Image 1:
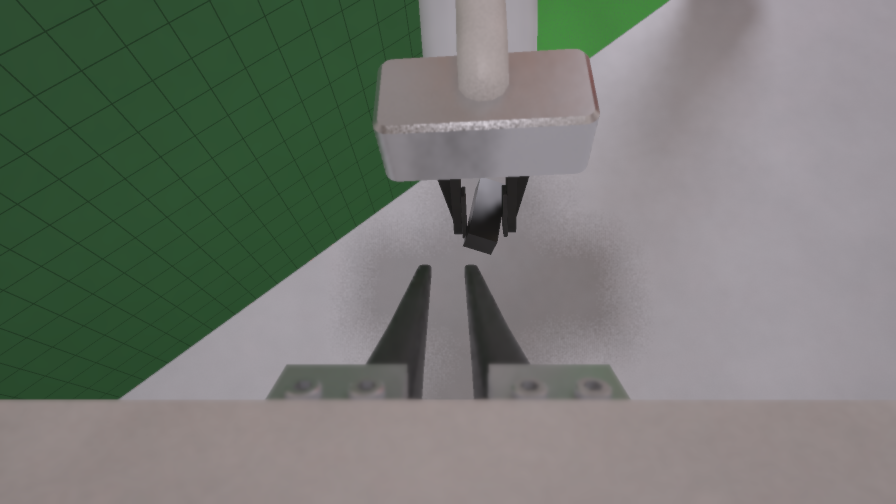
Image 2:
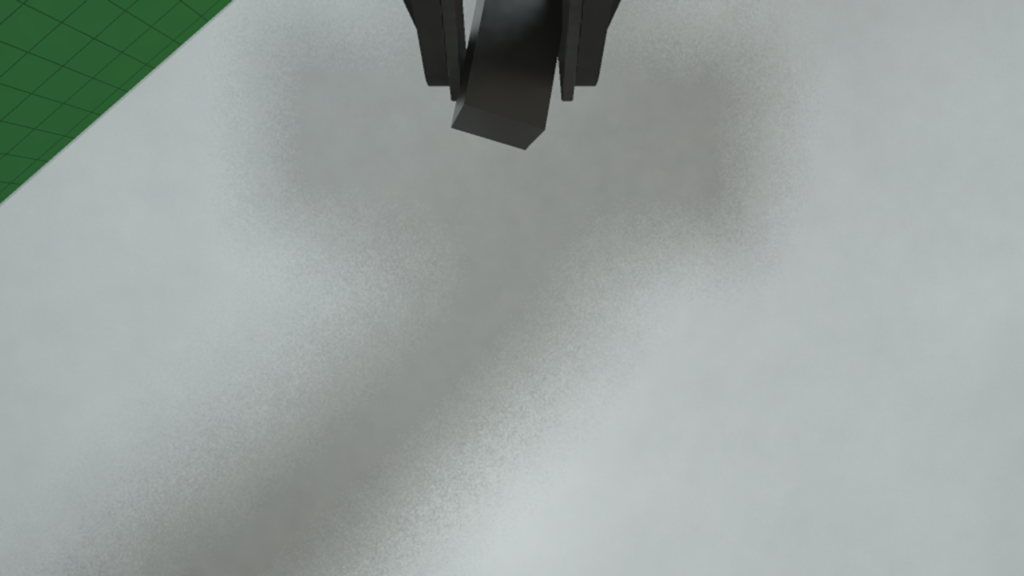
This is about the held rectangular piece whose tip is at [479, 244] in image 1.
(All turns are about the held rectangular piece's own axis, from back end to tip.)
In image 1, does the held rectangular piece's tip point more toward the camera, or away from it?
toward
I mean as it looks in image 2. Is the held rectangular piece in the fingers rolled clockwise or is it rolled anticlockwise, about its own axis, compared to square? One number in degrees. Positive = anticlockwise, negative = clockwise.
-18
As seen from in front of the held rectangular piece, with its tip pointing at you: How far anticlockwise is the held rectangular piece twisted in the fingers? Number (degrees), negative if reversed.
-18
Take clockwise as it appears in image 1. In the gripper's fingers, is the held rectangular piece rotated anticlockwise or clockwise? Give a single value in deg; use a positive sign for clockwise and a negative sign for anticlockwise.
18
